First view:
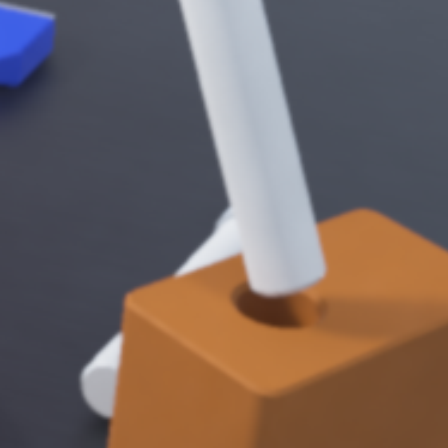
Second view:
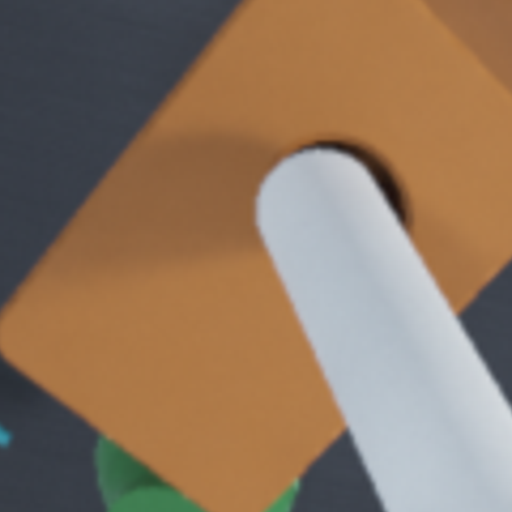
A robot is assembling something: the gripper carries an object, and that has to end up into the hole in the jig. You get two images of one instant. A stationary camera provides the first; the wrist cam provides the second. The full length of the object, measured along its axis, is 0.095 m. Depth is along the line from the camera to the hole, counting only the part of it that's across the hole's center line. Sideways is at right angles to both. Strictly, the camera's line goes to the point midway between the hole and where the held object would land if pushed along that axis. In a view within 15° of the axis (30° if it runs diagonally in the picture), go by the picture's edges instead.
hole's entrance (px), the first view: [279, 302]
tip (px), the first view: [289, 282]
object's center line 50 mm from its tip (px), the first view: [226, 21]
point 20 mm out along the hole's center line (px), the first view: [293, 206]
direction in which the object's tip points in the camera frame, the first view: [0.24, 0.96, 0.14]
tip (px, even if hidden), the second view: [316, 207]
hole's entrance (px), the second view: [335, 213]
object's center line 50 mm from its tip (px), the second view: [445, 451]
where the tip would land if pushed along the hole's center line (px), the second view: [324, 192]
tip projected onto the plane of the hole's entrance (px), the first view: [285, 310]
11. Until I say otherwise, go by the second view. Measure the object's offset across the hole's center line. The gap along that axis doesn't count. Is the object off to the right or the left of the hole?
It's off to the left.
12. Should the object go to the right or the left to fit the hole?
It should go to the right.
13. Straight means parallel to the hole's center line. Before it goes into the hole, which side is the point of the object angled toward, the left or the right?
It's angled toward the left.
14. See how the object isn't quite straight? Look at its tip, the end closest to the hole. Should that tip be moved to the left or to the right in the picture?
Right
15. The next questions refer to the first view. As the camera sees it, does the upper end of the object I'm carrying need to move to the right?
Yes
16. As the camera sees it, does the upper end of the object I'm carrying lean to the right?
No
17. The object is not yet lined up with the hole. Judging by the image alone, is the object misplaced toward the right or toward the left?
Toward the right
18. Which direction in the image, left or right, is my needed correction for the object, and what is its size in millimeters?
Left, 1 mm
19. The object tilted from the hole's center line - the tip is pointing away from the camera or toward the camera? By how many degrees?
toward, 8.8°
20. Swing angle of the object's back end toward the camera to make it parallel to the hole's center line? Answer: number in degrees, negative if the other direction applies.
8.8
